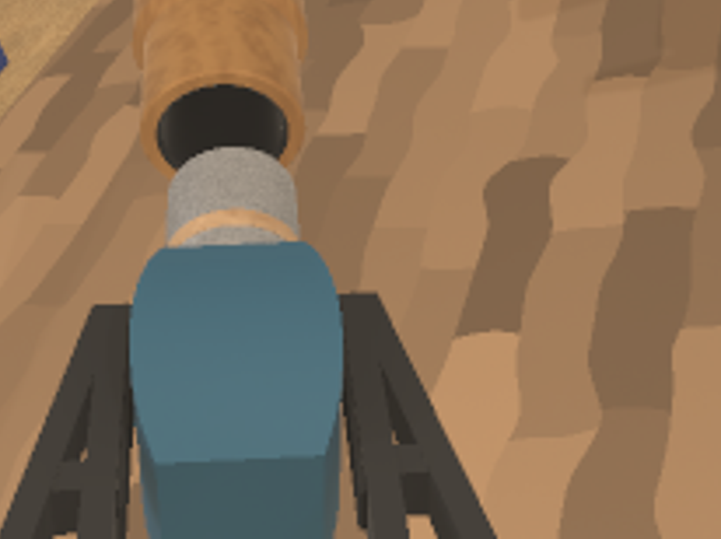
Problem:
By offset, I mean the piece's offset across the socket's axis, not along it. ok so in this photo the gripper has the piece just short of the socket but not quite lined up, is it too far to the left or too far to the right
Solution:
too far to the right
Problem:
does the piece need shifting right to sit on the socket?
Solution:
no
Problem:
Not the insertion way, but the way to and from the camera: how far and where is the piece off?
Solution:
2.5 mm too close to the camera
